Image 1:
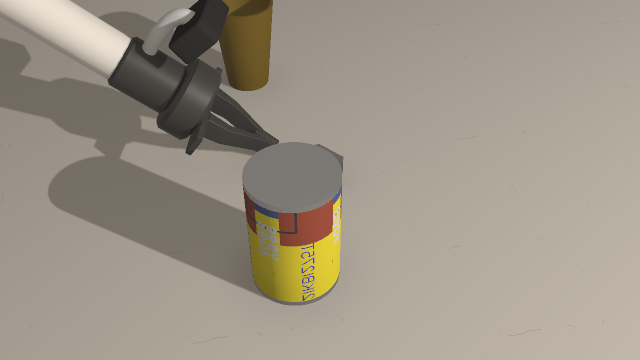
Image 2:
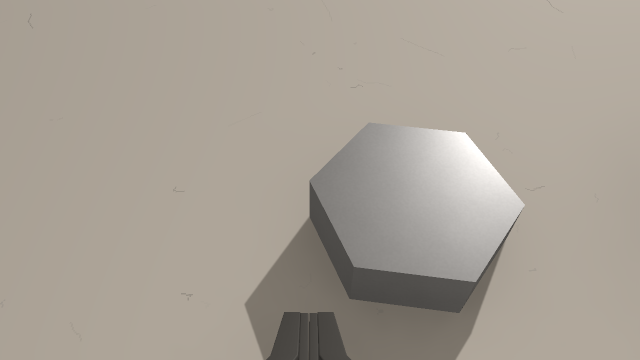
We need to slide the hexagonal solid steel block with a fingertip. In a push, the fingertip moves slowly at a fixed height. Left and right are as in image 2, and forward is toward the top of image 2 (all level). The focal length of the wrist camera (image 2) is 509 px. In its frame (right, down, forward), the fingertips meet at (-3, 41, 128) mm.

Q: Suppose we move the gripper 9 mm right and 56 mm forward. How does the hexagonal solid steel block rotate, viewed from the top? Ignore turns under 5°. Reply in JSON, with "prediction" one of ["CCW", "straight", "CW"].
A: {"prediction": "CW"}
